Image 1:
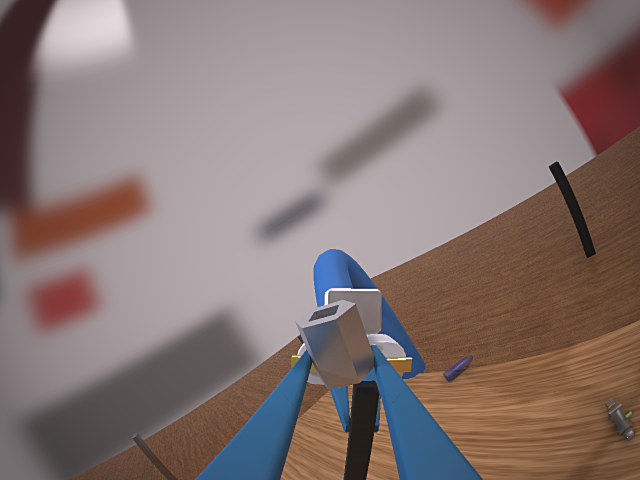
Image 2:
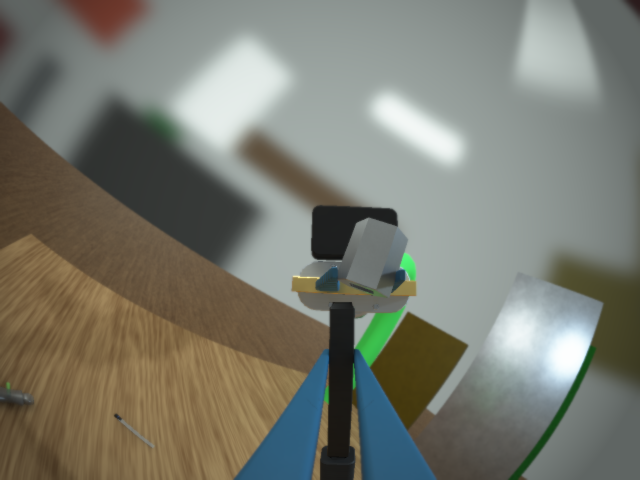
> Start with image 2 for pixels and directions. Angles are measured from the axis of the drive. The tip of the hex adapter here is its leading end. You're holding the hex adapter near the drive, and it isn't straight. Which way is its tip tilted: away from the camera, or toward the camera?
toward

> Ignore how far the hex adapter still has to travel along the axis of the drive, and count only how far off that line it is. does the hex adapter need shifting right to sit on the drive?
no

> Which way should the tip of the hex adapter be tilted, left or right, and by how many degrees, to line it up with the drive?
Right, 21 degrees

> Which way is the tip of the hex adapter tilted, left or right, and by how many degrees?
Left, 21 degrees
